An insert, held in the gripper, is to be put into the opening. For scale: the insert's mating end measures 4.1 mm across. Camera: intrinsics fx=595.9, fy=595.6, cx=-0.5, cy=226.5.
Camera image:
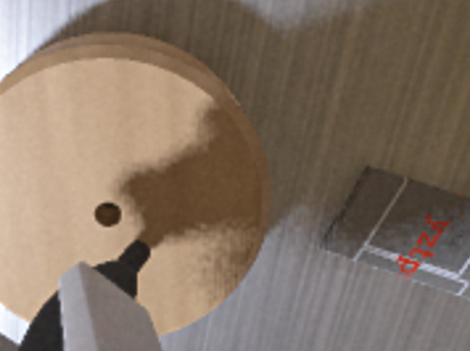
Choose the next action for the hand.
Swing the insert's tail end 19 deg to the right and 3 deg nearer to the camera, pivoting on its tip. Shift the insert 5.7 mm to the left and 5.3 mm nearer to the camera. Then push it straight in.
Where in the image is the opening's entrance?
(108, 214)
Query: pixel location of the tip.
(139, 250)
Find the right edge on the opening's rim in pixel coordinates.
(121, 215)
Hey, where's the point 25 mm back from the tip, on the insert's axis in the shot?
(77, 329)
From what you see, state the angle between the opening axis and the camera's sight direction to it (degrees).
23 deg
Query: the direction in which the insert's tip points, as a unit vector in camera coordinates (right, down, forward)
[0.52, -0.41, 0.75]
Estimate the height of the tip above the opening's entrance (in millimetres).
2.5 mm
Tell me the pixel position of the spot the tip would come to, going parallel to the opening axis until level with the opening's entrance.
(139, 244)
